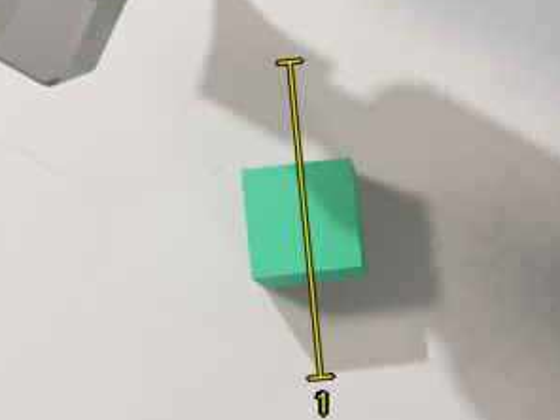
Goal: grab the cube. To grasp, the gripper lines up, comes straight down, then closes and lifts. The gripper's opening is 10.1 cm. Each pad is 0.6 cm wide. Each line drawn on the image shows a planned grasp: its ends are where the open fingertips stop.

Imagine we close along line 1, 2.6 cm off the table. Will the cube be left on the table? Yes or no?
No
